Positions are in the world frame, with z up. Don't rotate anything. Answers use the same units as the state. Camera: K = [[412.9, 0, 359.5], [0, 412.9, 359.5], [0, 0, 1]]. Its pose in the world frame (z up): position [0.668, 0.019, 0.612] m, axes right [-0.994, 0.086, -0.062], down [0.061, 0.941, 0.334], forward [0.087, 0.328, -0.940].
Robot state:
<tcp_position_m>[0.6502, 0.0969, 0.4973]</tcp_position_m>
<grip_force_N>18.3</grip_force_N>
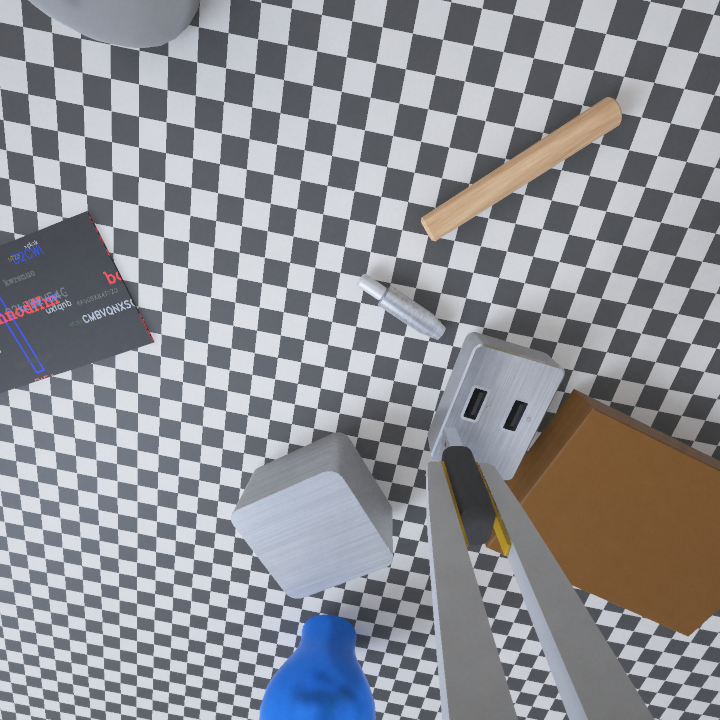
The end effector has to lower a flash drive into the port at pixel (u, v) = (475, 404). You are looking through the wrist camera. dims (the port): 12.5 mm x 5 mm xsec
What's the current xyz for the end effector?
[0.6502, 0.0969, 0.4973]
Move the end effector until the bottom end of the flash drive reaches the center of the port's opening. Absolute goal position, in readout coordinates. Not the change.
[0.6382, 0.0891, 0.4849]
